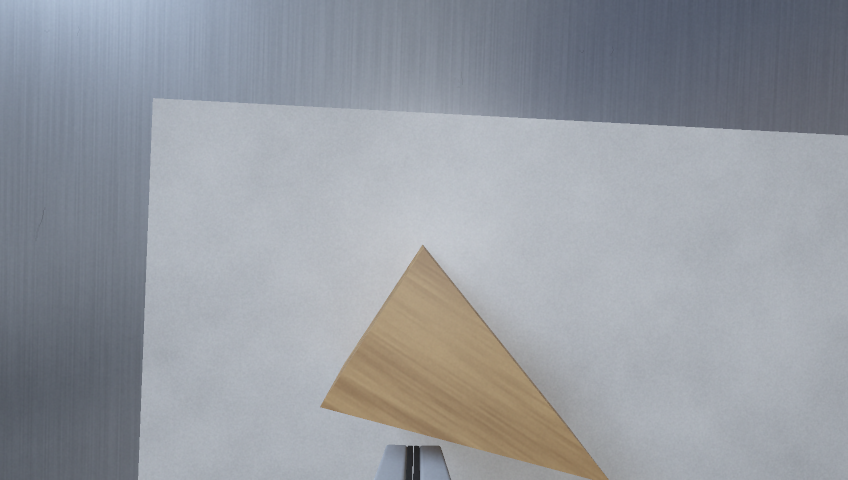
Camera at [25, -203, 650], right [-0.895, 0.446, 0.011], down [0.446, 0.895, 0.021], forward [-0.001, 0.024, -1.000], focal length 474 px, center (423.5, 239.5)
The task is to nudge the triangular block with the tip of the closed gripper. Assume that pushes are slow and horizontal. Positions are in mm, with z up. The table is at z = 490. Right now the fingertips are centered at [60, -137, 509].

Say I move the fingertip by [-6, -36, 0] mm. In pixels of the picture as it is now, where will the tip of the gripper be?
[376, 364]

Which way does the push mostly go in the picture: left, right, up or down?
up

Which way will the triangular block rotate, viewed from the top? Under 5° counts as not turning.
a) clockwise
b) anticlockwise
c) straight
a
